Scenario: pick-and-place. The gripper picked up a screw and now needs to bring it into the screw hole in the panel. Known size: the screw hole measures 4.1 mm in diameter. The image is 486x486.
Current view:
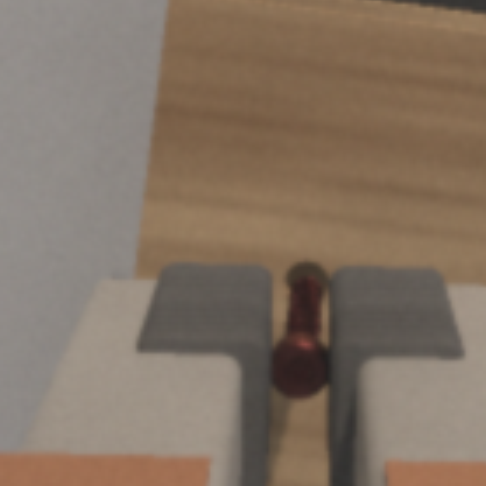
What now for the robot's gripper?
It's lined up and straight, so push it straight in.
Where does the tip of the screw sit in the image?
(306, 292)
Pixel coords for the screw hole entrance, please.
(306, 283)
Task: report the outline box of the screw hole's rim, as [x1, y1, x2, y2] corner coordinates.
[284, 261, 329, 305]
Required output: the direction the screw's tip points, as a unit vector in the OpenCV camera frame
[0.04, -0.20, 0.98]
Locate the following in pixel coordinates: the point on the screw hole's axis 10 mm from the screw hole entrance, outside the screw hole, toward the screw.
(305, 309)
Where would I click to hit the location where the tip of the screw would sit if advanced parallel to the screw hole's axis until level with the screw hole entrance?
(306, 283)
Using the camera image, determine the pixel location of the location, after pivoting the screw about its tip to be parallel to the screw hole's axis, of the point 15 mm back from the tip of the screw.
(304, 333)
